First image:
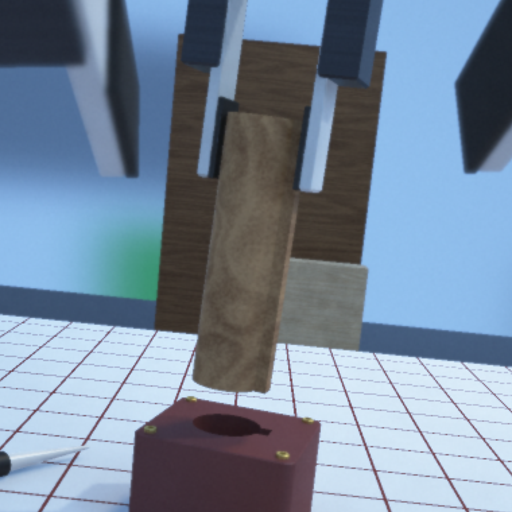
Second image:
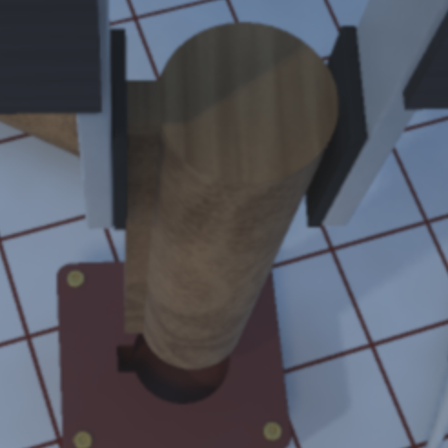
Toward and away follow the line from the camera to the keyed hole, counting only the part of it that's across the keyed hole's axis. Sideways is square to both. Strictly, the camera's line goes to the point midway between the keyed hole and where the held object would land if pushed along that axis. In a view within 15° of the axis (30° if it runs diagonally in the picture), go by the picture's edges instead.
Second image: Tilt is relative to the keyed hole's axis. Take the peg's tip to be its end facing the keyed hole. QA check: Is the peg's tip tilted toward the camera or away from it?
The tip is tilted 2° away from the camera.

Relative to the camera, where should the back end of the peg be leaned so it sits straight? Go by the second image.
Away from the camera

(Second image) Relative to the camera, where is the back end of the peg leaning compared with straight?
Toward the camera

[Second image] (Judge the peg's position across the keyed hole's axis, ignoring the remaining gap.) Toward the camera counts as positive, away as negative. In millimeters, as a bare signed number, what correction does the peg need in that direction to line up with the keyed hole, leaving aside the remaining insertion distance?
4.4

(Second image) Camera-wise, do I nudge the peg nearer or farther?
nearer

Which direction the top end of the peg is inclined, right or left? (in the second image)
It is inclined to the left.

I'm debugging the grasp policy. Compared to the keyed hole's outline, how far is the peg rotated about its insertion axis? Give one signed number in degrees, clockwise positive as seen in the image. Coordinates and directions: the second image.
2°
